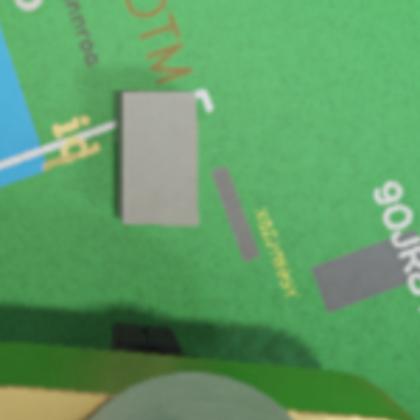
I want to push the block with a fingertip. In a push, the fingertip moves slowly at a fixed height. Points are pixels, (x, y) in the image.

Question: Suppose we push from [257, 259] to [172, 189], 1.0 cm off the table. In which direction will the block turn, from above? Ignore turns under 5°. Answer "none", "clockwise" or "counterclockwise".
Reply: clockwise
